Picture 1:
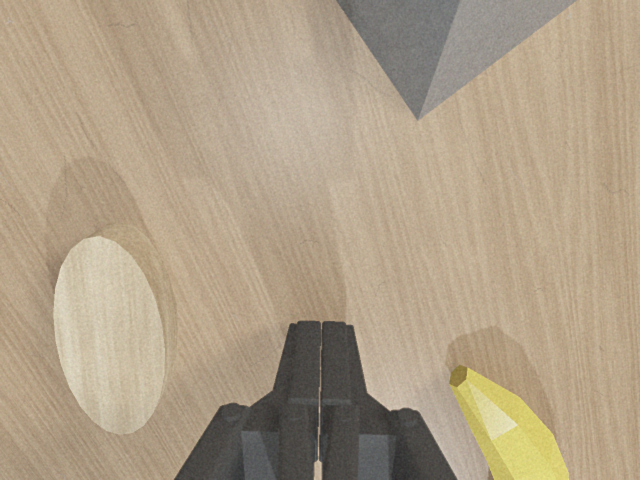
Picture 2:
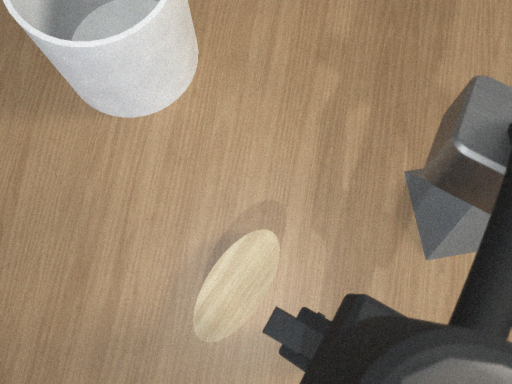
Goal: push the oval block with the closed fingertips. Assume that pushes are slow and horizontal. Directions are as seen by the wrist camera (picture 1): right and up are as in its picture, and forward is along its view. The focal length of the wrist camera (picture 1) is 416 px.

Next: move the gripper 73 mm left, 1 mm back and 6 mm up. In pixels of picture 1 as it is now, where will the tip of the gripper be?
(106, 332)

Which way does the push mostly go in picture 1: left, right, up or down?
left

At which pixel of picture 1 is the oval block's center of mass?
(119, 333)

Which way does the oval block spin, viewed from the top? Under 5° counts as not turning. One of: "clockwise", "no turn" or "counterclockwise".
no turn
